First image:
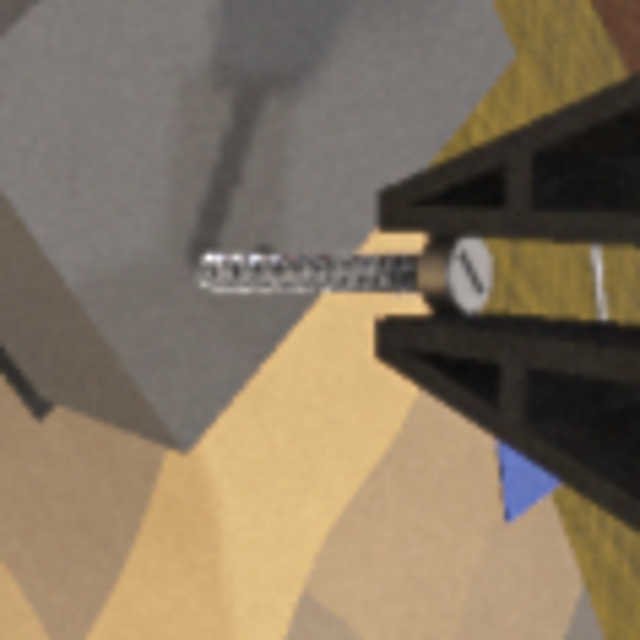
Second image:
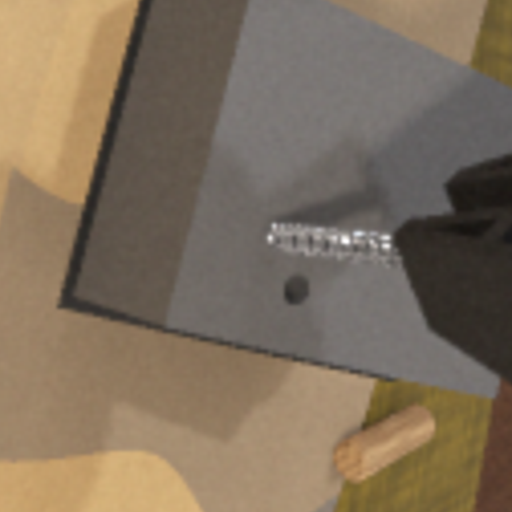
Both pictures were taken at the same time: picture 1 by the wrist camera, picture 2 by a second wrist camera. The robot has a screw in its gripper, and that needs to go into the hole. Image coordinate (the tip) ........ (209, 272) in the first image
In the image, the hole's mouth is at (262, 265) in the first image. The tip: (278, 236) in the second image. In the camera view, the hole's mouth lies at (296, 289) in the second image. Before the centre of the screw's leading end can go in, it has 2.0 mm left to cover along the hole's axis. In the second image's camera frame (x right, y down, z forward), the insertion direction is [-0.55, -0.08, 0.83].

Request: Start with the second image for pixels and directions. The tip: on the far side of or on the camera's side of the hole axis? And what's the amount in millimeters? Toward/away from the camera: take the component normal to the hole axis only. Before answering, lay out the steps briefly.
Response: The second image: tip at (278, 236), hole at (296, 289)
The first image: tip at (209, 272), hole at (262, 265)
Let g be the gap along the axis, d the offset away from the second image's camera, and s the offset downward in the second image
s ≈ -6.7 mm
In the second image it looks -4.1 mm out along the axis: 0.62 g + 0.78 d + 0.03 s = -4.1
In the first image it looks 2.0 mm across the axis (down is positive): -0.84 d + 0.54 s = 2.0
Solving: g = 2.1 mm, d = -6.7 mm
Answer: camera's side, 6.7 mm
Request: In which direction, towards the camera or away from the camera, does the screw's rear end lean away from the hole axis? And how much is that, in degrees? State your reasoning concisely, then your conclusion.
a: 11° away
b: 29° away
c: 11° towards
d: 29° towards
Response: If it were straight, the screw would be seen about 37° from end-on
It's seen about 48° from end-on
Its rear end leans 48 - 37 = 11° away from the camera, so its tip points towards the camera
Answer: a
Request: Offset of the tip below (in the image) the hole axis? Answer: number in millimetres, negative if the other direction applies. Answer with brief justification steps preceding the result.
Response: Tip at (278, 236), hole at (296, 289)
Gap along the axis ≈ 2.0 mm
Pushed straight in, it lands at (269, 235)
Its miss has a component of 47.7 px up in the image
Scale that way ≈ 7.12 px/mm
Offset = 47.7 / 7.12 = 6.7 mm
Answer: -6.7
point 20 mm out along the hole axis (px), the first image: (399, 298)
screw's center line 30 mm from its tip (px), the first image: (450, 273)
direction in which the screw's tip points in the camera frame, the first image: [-0.69, 0.03, 0.73]
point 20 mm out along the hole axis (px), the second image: (390, 311)
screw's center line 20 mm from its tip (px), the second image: (394, 251)
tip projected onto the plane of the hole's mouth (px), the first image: (196, 269)
